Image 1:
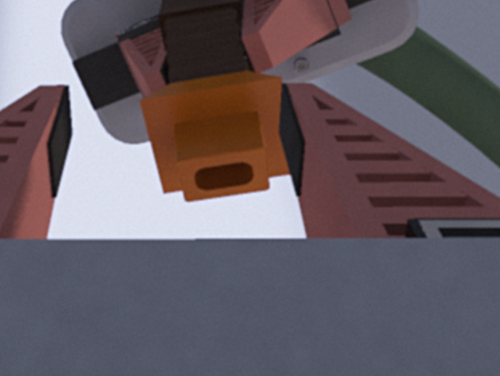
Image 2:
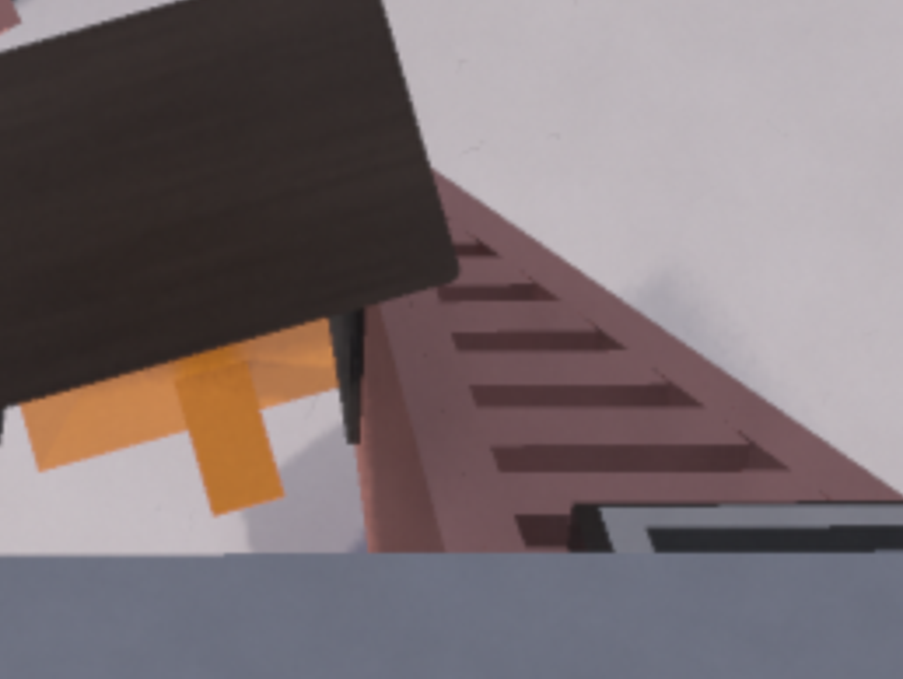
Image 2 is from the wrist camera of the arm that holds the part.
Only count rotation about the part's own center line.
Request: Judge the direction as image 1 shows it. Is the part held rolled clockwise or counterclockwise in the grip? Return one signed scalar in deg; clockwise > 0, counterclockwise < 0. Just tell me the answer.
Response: 15
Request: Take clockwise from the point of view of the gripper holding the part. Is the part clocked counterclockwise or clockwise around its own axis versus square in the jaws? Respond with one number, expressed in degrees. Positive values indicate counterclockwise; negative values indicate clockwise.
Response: 15
